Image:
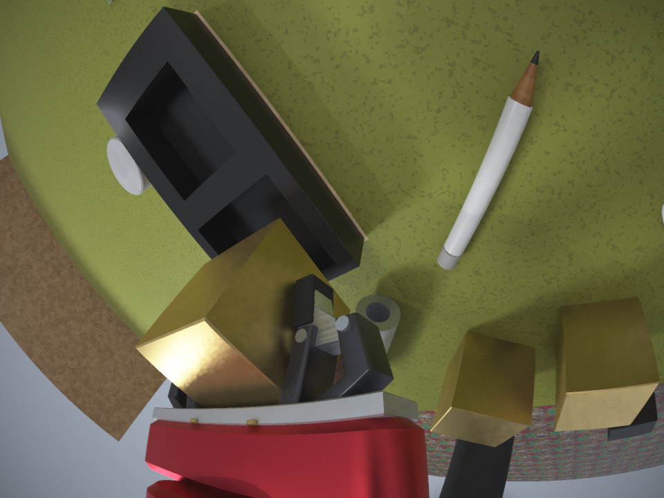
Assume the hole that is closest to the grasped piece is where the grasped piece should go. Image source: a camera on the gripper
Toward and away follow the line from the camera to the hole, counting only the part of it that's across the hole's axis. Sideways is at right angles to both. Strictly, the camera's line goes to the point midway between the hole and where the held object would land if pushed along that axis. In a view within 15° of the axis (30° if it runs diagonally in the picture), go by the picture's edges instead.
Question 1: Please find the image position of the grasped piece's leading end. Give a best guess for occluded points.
(273, 286)
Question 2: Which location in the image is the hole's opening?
(261, 246)
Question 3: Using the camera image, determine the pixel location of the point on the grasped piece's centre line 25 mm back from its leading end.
(251, 324)
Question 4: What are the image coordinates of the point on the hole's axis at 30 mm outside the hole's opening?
(237, 280)
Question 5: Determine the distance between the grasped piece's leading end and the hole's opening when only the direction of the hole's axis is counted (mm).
19.4
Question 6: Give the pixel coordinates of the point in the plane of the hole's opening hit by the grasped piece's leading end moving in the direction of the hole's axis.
(285, 263)
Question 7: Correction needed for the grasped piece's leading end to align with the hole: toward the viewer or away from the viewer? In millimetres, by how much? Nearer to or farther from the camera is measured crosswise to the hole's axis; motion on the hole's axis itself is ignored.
1.2 mm toward
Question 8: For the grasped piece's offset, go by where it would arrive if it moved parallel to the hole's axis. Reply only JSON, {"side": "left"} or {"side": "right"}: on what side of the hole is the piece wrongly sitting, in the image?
{"side": "right"}
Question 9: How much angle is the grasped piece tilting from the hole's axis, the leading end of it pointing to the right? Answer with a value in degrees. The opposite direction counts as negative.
1
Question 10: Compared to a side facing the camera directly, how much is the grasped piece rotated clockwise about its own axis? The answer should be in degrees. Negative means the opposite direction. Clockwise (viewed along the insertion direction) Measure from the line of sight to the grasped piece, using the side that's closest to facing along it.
27
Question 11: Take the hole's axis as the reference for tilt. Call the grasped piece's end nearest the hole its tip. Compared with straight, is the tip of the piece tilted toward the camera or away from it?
The tip is tilted 3° toward the camera.
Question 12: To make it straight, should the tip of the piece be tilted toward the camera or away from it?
The tip should be tilted 3° away from the camera.
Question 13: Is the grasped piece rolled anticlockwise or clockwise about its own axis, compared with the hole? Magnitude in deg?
2° clockwise
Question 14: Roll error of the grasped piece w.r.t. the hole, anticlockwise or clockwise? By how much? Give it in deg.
2° clockwise
